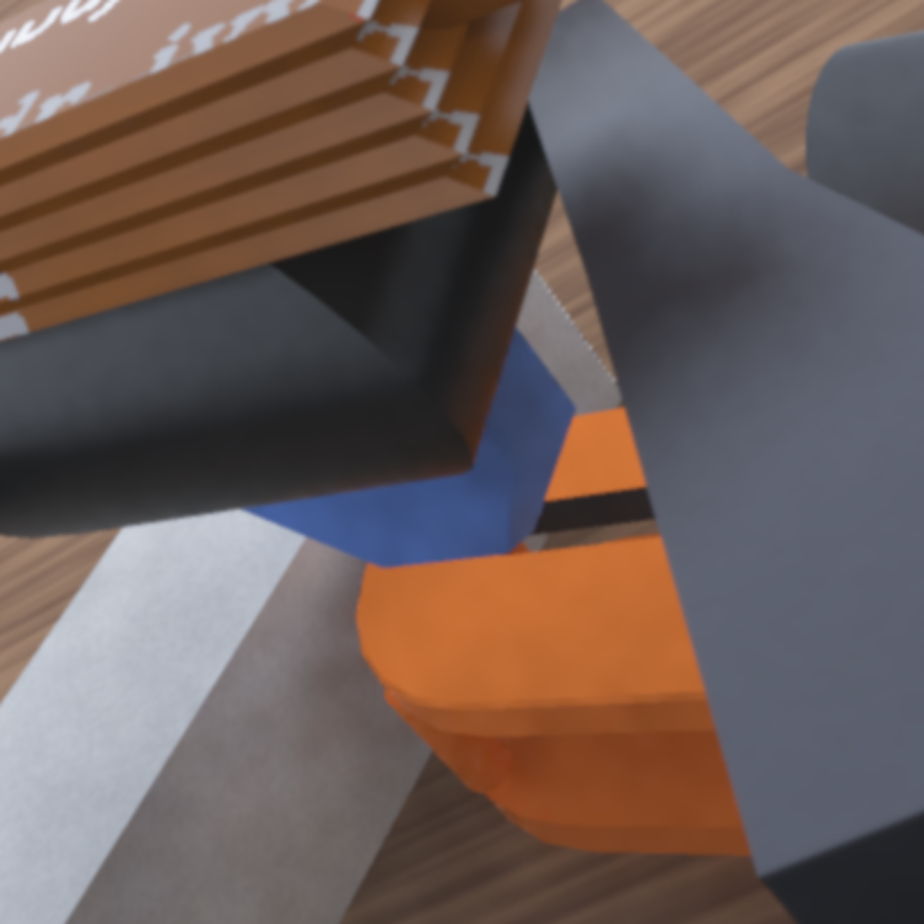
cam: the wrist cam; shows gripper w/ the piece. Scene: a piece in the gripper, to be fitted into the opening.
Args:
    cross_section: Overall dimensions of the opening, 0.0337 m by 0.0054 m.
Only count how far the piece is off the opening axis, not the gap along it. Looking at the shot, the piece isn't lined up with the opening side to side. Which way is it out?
Left

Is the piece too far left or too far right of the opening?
left

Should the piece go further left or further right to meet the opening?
right

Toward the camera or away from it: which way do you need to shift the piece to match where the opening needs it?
Away
